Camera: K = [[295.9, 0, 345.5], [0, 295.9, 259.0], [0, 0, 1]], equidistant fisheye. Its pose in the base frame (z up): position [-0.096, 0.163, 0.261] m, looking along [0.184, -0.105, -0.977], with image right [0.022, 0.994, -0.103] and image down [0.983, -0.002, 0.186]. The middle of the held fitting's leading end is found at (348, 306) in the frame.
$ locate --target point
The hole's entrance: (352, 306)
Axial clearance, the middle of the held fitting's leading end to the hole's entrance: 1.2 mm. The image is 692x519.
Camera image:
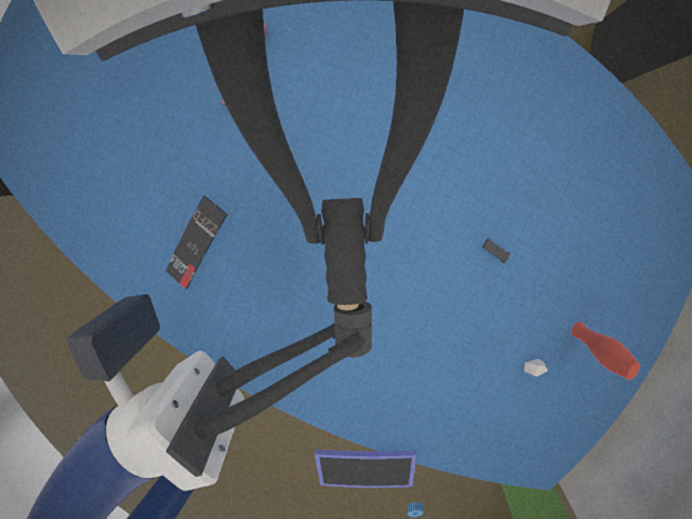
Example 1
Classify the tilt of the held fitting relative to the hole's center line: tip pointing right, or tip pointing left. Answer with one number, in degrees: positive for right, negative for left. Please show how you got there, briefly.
Tip at (348, 306)
30 mm back along its center line: (344, 242)
If it were straight, that would be at (346, 242)
The difference has a component of 1.5 px left
At about 2.28 px/mm, that's 1.5 / 2.28 = 0.7 mm
Its tail end leans asin(0.7 / 30) = 1° that way, so its tip points right
So: 1
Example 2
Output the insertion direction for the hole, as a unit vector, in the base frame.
[1.00, 0.00, -0.07]
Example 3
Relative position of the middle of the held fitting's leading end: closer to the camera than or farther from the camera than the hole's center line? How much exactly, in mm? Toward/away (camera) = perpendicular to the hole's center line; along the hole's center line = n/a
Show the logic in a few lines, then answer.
Tip at (348, 306), hole at (352, 306)
Gap along the axis ≈ 1.2 mm
Pushed straight in, it lands at (348, 308)
Its miss has a component of 1.5 px closer to the camera
Scale that way ≈ 0.86 px/mm
Offset = 1.5 / 0.86 = 1.7 mm
So: closer, 1.7 mm
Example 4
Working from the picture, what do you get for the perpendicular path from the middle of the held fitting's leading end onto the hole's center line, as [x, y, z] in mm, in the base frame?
[-0.1, 2.1, -1.9]
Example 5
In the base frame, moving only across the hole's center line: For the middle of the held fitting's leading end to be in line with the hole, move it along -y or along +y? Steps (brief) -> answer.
Move right ≈ 2.3 mm, along [-0.01, 1.00, -0.10]
Move farther from the camera ≈ 1.7 mm, along [-0.07, -0.10, -0.99]
y: 2.3 × 1.0 + 1.7 × -0.1 = 2.1 mm
So: +y
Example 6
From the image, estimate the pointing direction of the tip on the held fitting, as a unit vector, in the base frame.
[1.00, 0.02, -0.04]
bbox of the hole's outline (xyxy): [342, 302, 363, 311]
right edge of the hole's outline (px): (363, 306)
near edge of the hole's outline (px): (353, 311)
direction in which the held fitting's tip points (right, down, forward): [0.05, 0.98, 0.22]
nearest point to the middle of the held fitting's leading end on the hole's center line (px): (352, 304)
